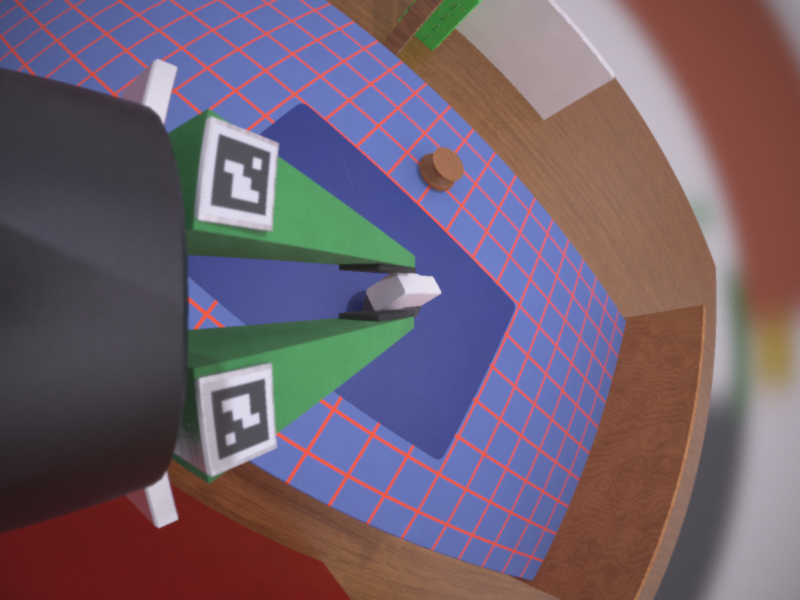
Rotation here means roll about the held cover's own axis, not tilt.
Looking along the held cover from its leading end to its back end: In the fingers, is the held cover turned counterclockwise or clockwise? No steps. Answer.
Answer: Clockwise
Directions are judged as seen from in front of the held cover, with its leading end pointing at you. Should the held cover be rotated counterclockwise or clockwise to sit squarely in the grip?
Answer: Counterclockwise
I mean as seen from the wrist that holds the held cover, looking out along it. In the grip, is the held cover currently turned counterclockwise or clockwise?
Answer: Counterclockwise
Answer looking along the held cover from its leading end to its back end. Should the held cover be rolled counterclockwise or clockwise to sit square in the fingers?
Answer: Counterclockwise
